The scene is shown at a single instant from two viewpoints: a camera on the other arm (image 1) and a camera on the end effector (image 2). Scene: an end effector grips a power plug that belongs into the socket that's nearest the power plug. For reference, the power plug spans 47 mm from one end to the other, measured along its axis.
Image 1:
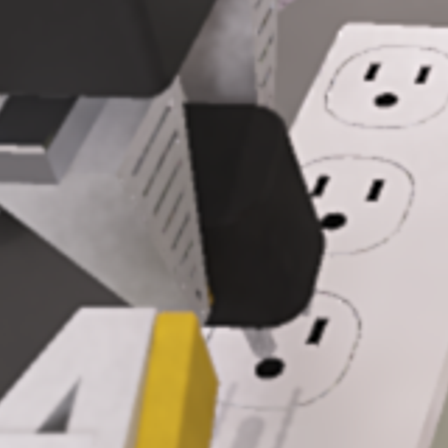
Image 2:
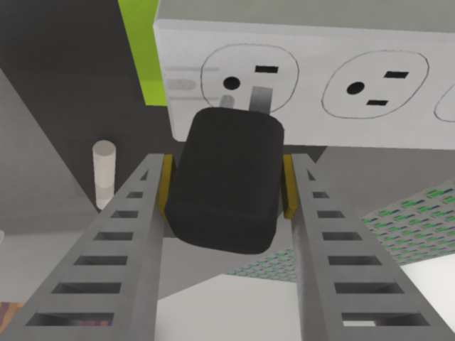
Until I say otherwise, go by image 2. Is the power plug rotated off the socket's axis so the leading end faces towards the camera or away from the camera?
away

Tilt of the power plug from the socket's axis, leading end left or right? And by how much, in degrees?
right, 10°

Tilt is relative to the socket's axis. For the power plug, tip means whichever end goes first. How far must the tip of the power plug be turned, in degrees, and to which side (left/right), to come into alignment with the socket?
10 degrees, left

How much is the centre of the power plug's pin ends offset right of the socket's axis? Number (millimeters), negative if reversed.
-1.4

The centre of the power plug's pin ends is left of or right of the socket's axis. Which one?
left

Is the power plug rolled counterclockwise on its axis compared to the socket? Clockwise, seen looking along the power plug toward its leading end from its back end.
yes

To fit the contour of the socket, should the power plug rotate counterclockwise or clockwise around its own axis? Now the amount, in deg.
clockwise, 3°
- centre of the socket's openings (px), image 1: [279, 346]
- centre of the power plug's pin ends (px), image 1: [272, 324]
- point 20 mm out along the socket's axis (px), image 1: [257, 271]
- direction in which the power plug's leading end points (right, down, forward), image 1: [0.11, 0.53, 0.84]
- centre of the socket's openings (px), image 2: [248, 84]
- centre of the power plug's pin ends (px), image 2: [245, 101]
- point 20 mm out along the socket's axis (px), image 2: [251, 128]
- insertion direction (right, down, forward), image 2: [0.00, -0.85, 0.53]
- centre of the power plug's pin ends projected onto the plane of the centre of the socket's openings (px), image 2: [244, 85]
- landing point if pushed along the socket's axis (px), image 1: [279, 351]

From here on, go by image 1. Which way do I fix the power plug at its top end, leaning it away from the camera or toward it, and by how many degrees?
Away from the camera, 9°

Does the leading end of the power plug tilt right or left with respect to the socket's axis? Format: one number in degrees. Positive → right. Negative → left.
5

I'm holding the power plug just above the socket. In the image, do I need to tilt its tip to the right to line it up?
No
